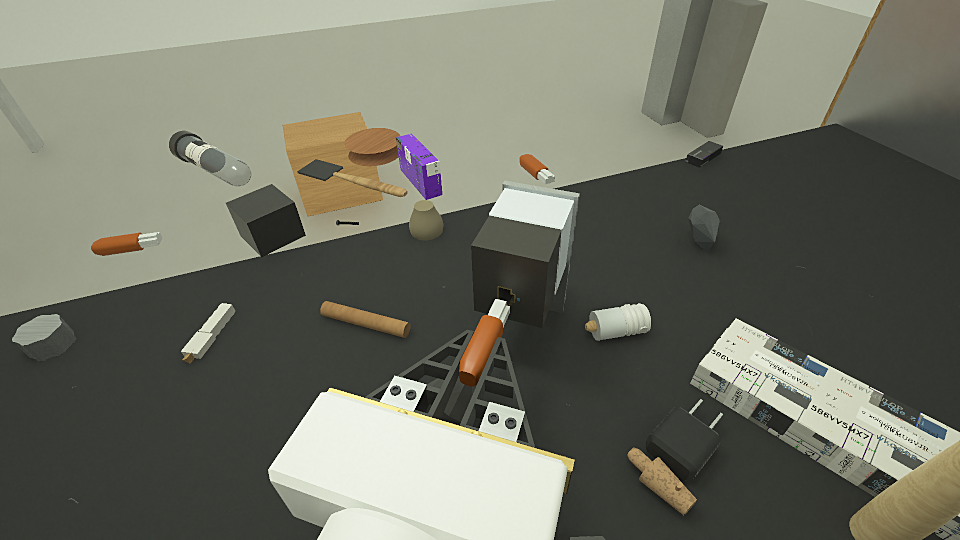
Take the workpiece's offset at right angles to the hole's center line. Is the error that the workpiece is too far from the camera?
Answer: Yes
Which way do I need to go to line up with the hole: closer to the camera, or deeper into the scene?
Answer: Closer to the camera.
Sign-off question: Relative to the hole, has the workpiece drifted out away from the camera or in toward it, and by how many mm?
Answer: Out away from the camera, 2.9 mm
